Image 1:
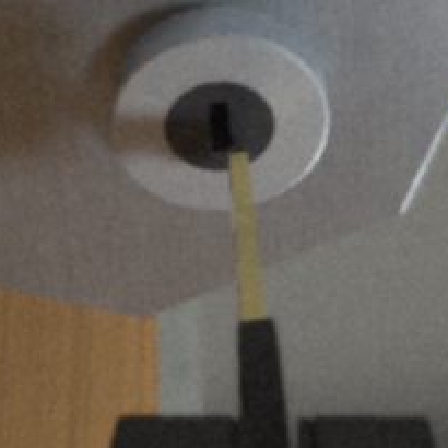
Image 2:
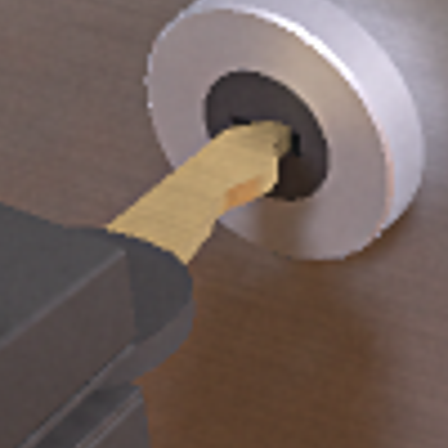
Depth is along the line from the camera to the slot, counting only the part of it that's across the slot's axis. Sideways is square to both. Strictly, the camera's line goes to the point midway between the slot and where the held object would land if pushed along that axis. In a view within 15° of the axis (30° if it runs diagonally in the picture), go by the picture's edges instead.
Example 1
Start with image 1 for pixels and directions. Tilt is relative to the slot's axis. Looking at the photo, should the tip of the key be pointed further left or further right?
It should be pointed further right.
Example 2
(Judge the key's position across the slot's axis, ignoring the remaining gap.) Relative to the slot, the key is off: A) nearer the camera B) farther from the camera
B
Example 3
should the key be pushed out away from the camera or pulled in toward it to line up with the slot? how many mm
pulled in toward the camera, 2.4 mm
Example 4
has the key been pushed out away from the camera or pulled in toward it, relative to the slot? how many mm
pushed out away from the camera, 2.4 mm
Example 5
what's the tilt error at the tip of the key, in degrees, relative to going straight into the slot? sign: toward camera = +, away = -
+2°
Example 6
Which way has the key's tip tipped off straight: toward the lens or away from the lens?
Toward the lens, by 2°.
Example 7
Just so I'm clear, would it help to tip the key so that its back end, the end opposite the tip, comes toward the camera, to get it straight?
Yes
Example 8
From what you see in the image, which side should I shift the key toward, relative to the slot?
The left
